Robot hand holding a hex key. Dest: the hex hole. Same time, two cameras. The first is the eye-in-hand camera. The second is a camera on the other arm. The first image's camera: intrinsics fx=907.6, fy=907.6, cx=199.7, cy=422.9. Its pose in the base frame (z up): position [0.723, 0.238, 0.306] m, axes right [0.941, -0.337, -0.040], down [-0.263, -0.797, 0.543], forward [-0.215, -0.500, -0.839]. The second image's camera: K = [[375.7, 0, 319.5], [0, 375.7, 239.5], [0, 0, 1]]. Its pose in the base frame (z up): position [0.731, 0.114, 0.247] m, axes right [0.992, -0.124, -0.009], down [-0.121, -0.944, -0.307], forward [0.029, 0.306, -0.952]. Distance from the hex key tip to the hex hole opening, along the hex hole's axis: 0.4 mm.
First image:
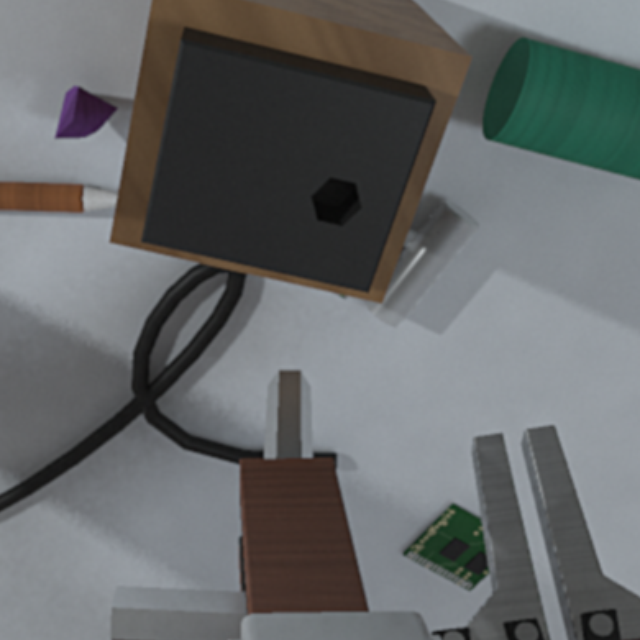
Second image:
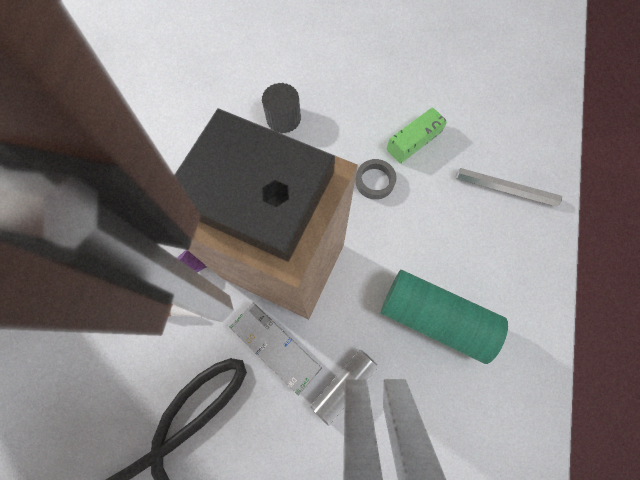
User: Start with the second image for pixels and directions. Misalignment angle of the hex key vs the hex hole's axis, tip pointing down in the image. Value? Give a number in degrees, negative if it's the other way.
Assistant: +1.9

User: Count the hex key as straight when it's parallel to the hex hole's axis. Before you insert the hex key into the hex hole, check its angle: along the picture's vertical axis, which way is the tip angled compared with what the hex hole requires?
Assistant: Down

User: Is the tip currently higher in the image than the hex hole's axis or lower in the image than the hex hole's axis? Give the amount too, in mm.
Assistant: 40.5 mm lower

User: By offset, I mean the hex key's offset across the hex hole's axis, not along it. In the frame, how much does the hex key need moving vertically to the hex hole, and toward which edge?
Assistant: 40.5 mm, toward the top edge

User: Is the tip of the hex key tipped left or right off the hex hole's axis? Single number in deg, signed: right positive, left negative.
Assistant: +2.5

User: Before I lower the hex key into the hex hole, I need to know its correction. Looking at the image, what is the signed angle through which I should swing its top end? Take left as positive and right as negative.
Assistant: -2.5°

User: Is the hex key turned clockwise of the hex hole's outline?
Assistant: No.

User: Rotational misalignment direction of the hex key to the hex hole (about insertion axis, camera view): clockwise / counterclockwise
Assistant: counterclockwise
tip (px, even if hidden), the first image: (289, 385)
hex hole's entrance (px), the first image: (336, 202)
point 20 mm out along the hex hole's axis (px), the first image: (345, 238)
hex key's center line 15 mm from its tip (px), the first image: (288, 419)
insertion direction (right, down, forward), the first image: [0.04, -0.54, 0.84]
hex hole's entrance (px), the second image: (275, 193)
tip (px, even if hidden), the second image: (219, 307)
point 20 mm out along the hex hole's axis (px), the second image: (267, 165)
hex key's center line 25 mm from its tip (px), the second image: (190, 291)
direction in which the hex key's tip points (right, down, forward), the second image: [0.05, 0.34, 0.94]
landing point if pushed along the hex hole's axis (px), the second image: (220, 307)
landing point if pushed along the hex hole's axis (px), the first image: (289, 384)

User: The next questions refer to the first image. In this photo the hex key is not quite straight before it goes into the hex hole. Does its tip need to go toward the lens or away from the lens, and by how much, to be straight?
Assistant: Toward the lens, 1.8°

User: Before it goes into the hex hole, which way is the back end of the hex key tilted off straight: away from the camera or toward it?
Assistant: The back end is tilted 1.8° toward the camera.
